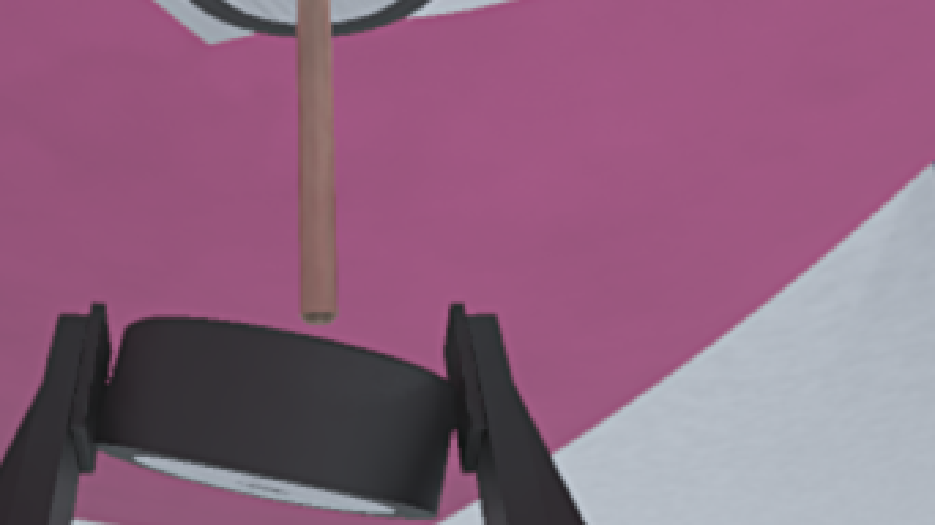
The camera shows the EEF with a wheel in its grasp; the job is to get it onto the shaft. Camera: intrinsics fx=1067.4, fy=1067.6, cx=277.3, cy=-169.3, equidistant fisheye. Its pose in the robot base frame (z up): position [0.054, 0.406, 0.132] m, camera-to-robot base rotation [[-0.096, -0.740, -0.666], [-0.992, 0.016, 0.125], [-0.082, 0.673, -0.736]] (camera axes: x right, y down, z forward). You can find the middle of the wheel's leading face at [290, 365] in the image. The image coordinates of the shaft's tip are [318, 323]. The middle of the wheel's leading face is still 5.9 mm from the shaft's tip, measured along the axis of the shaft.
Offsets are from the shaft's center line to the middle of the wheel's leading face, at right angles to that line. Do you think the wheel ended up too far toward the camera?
Yes

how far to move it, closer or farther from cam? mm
farther, 2.7 mm

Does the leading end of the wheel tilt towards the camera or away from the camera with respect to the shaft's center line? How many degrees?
Away, 1°

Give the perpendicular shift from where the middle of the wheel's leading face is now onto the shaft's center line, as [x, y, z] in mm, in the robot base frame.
[-2.9, -3.2, -0.7]

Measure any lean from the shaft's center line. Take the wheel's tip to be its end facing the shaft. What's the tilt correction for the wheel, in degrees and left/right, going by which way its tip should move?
12° left

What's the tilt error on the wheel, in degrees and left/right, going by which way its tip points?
12° right

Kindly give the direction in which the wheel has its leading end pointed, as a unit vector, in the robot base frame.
[0.12, -0.14, -0.98]

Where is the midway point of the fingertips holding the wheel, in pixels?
[277, 330]

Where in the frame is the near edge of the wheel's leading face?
[288, 328]

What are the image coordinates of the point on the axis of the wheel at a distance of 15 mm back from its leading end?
[264, 483]

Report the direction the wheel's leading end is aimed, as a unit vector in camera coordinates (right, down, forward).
[0.21, -0.76, 0.62]

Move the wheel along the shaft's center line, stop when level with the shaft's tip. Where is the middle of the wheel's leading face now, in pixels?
[290, 318]

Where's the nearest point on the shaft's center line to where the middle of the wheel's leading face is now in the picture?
[319, 368]

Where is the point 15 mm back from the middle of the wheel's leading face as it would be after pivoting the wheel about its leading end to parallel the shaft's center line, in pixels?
[291, 486]
